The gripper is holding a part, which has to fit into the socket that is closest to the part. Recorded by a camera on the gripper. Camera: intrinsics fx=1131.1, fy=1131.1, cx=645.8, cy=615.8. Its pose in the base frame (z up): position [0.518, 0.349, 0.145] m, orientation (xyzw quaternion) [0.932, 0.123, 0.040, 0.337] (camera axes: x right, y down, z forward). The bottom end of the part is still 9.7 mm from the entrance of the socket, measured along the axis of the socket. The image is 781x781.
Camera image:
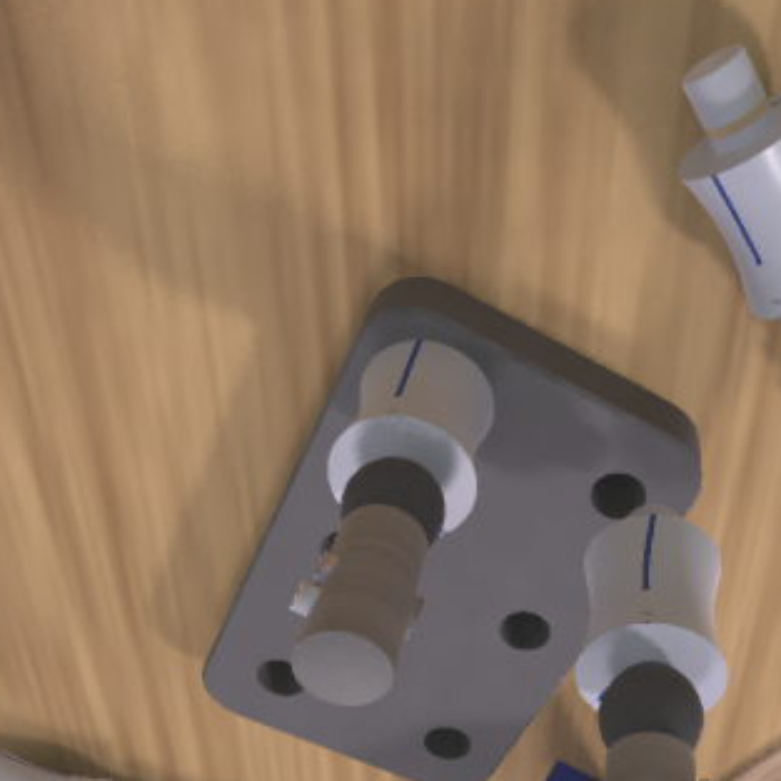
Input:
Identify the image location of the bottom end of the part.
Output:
(653, 525)

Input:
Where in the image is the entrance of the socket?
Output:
(618, 496)

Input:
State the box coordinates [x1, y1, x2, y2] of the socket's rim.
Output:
[590, 472, 646, 519]

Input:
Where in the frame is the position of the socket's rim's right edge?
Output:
(646, 497)

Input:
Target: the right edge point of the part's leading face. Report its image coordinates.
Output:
(681, 526)

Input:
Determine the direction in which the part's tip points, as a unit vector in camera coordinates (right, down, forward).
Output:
[0.01, -0.70, 0.72]

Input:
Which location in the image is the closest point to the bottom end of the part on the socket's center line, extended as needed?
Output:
(616, 536)

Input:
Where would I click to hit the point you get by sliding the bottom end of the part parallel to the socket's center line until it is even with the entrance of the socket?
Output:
(653, 486)

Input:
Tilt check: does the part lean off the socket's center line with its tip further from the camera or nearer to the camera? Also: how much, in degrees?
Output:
4.4° nearer

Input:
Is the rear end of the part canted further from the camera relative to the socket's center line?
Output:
yes

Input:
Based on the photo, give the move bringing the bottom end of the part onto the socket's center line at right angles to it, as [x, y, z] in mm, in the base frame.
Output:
[-4.4, -3.0, 0.0]

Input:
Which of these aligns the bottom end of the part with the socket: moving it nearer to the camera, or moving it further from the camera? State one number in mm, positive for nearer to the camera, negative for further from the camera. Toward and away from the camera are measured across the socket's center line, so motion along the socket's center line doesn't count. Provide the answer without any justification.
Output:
-1.9

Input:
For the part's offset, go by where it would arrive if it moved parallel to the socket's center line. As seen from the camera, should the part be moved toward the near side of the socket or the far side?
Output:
far

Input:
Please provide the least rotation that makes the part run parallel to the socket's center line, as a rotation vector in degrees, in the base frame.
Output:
[-4, -1, 0]

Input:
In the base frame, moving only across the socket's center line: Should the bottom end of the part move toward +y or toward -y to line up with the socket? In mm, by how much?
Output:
3.0 mm -y

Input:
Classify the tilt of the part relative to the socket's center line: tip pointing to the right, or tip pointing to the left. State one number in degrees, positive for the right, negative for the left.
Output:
0.1

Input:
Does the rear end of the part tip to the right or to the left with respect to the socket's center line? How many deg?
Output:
0.1° left

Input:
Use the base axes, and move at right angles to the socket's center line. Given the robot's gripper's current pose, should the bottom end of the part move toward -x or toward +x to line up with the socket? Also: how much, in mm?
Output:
4.4 mm -x

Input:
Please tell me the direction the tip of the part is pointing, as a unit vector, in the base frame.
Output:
[-0.02, 0.08, -1.00]
